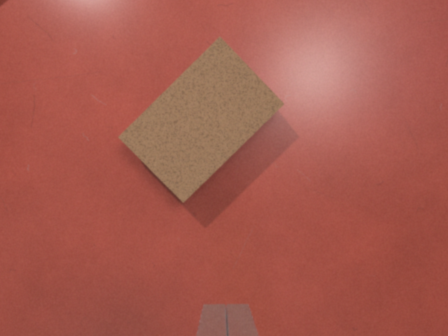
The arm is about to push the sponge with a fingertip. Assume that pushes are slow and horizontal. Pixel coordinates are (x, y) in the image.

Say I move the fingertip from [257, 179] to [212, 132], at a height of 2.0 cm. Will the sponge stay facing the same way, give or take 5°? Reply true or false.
true
